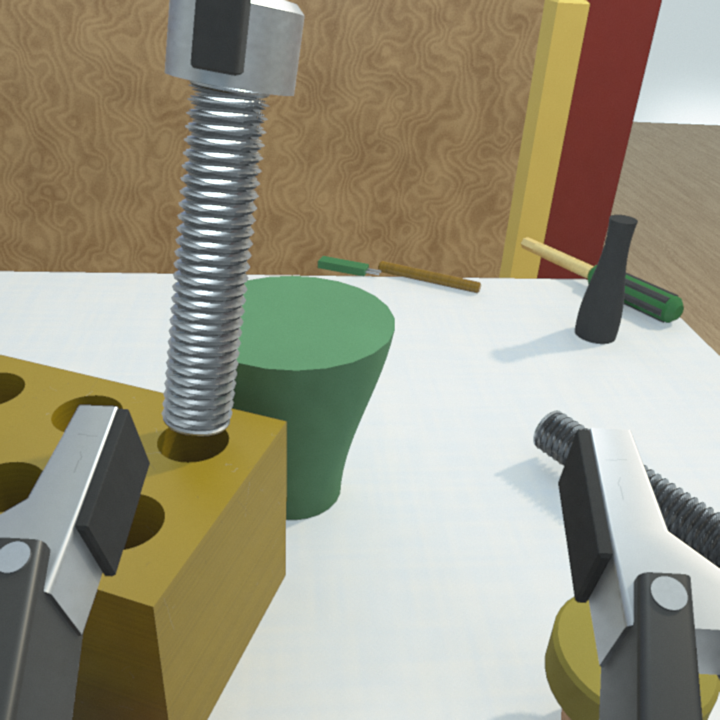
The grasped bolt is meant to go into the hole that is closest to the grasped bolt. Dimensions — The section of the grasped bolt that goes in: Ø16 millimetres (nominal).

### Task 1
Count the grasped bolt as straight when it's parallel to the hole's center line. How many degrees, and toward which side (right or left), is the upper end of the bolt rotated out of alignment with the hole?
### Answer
9° to the right

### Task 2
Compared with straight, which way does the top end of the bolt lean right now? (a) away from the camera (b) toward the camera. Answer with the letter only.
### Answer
a

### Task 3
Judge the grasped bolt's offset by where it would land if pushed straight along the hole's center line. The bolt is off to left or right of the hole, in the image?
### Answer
Right

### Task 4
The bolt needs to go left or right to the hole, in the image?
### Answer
Left
